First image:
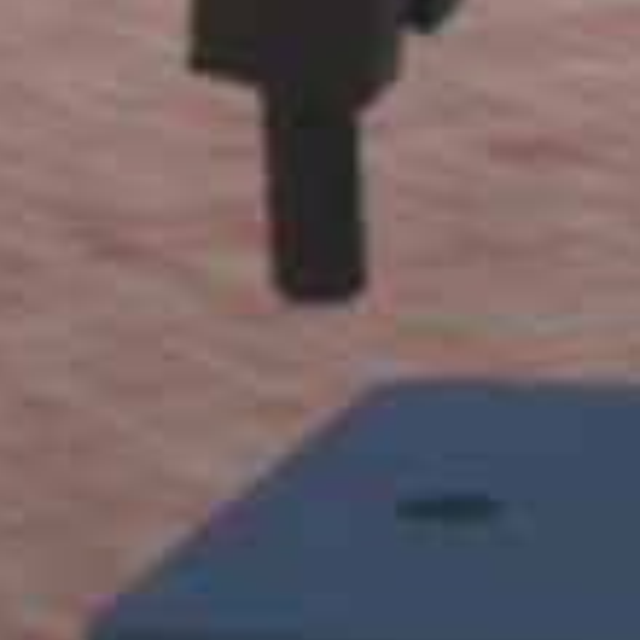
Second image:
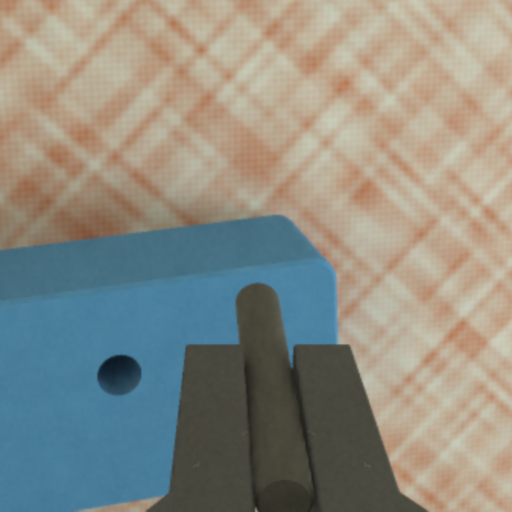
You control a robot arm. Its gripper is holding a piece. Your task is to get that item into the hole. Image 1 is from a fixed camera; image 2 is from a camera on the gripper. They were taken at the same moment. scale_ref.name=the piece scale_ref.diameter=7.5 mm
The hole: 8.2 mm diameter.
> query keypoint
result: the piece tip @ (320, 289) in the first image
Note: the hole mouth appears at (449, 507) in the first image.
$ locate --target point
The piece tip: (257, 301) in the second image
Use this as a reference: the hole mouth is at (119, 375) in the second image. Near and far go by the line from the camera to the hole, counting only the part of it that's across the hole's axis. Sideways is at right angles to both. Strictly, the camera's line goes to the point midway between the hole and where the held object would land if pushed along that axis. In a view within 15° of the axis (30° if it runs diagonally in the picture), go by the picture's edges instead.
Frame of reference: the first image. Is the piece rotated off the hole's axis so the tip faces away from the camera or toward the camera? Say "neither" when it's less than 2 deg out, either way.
Away
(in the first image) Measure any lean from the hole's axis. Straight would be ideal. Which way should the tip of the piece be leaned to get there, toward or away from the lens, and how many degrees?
Toward the lens, 12°
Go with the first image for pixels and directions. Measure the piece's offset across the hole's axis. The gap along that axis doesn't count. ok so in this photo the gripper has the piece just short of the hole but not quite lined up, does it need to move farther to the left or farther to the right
farther to the right
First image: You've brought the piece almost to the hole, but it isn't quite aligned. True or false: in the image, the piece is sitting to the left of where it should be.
True
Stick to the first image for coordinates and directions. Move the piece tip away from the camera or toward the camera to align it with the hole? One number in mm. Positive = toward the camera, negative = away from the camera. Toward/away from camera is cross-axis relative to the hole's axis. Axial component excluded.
27.3
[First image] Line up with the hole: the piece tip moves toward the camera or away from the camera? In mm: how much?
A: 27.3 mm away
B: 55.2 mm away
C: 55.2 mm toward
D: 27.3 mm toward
D
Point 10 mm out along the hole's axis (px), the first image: (440, 378)
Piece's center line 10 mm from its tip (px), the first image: (313, 174)
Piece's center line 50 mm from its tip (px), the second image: (283, 494)
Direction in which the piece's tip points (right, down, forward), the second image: [0.00, -0.33, 0.94]
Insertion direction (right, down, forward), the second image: [-0.19, -0.25, 0.95]
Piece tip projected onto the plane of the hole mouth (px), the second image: (241, 276)
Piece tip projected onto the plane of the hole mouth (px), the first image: (329, 426)
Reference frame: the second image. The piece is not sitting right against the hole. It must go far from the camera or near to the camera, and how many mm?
Far from the camera, by 8.2 mm.
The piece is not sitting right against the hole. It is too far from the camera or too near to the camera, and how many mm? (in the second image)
Too near to the camera, by 8.2 mm.
